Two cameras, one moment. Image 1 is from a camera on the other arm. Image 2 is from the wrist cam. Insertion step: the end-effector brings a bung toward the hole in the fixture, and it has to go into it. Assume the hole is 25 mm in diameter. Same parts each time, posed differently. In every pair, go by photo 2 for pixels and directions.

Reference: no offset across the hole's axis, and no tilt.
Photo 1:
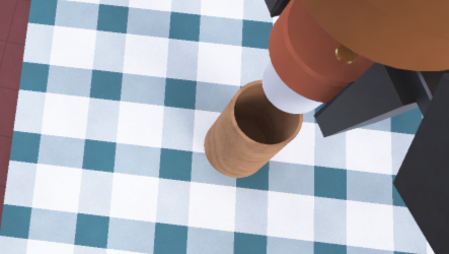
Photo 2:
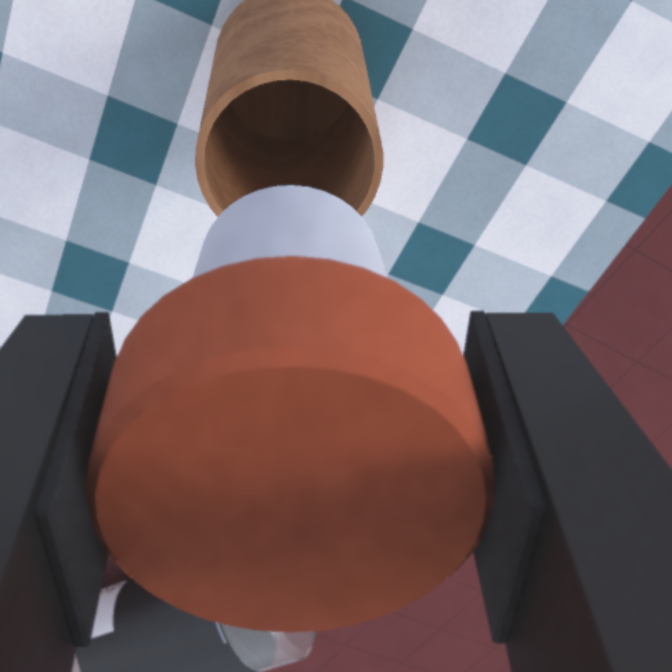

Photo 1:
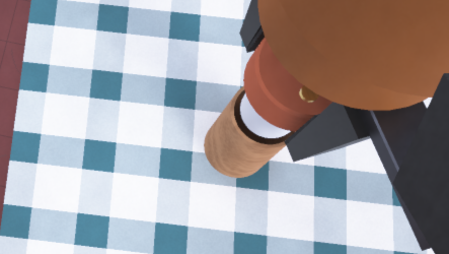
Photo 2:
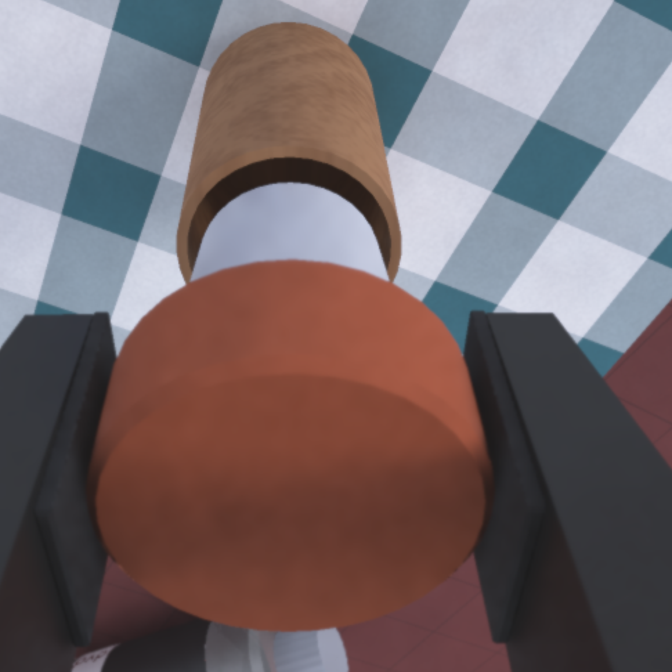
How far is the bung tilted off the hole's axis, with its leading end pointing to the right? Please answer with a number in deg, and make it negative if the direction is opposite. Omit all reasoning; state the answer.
0.0
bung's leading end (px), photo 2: x=289, y=265
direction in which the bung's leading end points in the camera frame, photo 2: [-0.01, -0.67, 0.74]

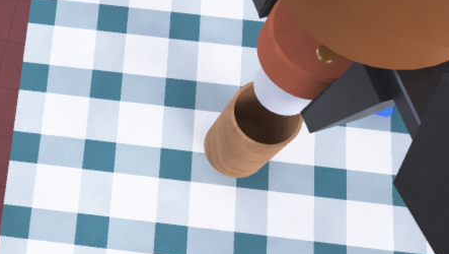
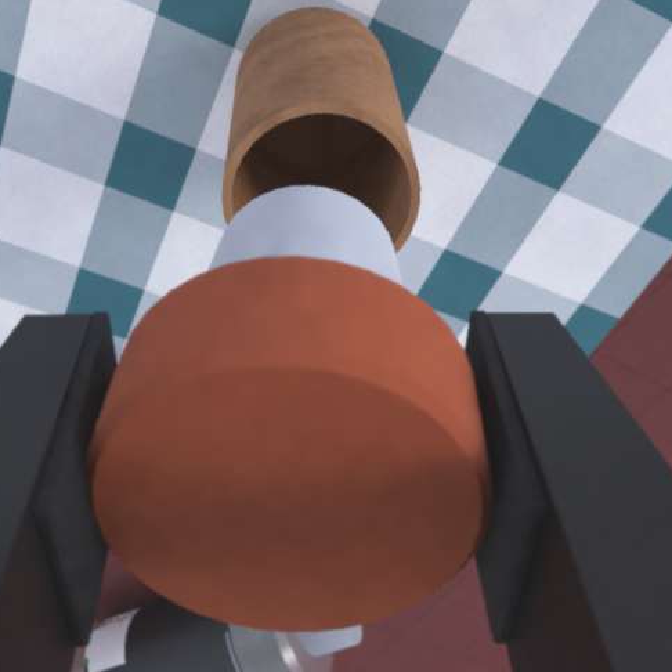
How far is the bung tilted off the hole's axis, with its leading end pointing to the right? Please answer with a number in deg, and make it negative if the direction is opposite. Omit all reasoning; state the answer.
3.4
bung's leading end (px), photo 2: x=306, y=269
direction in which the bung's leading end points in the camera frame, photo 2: [0.05, -0.65, 0.76]

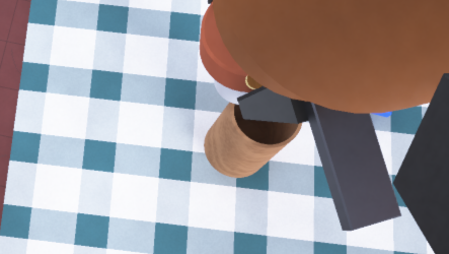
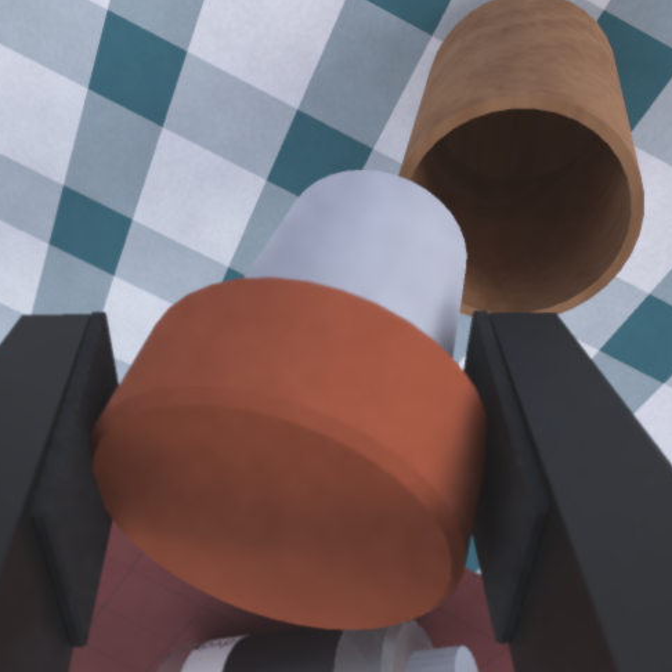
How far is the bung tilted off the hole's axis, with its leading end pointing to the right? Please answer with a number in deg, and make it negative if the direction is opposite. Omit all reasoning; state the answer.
4.2
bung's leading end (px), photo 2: x=373, y=251
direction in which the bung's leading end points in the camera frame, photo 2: [0.29, -0.73, 0.62]

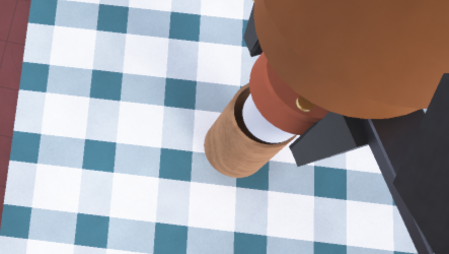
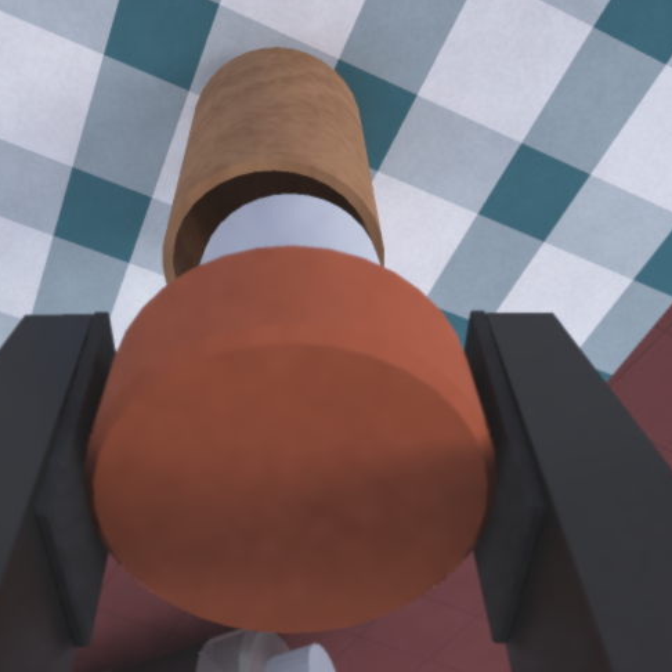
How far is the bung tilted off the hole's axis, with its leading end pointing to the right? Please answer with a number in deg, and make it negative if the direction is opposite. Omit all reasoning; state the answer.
0.1
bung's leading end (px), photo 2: x=290, y=278
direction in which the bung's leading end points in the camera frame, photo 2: [-0.01, -0.60, 0.80]
